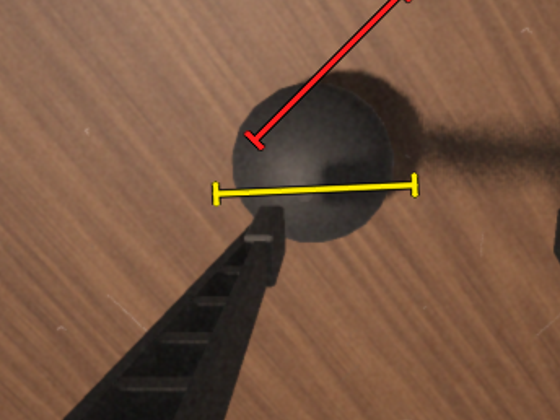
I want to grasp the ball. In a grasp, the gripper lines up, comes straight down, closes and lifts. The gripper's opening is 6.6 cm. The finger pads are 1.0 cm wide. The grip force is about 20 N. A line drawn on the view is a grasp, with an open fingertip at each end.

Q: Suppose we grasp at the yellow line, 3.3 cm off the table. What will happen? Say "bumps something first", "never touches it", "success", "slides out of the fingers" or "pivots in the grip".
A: success
